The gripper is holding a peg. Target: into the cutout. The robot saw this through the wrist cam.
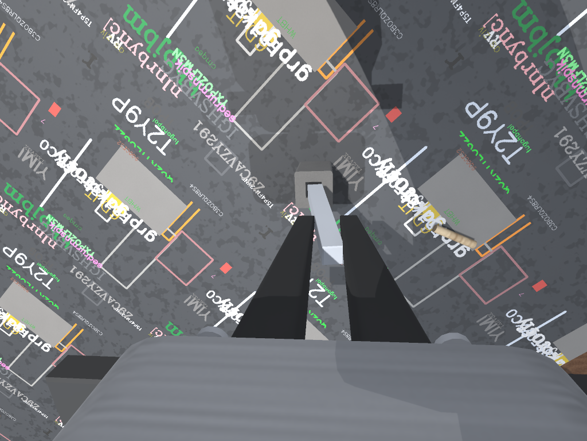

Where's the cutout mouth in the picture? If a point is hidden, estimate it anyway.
(313, 189)
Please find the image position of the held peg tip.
(314, 190)
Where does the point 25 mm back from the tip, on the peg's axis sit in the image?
(320, 210)
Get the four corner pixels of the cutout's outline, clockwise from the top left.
(305, 182), (321, 181), (321, 197), (306, 197)
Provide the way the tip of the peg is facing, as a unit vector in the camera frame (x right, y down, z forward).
[-0.04, -0.44, 0.90]
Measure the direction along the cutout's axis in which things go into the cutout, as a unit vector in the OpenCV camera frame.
[0.09, -0.32, 0.94]
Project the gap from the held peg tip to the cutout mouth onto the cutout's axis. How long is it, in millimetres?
Can't tell exactly when looking along the axis: roughly 0 to 10 mm. A side view would settle it.
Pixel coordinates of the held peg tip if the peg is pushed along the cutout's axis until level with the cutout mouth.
(315, 188)
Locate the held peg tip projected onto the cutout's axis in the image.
(313, 192)
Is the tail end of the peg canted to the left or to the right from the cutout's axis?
Right
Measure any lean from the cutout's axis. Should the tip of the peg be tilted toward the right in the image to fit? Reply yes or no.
yes
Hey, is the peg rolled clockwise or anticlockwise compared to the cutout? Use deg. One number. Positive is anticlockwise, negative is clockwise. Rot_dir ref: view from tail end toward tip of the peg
0
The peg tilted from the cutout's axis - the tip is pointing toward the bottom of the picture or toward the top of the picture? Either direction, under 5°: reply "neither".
Up
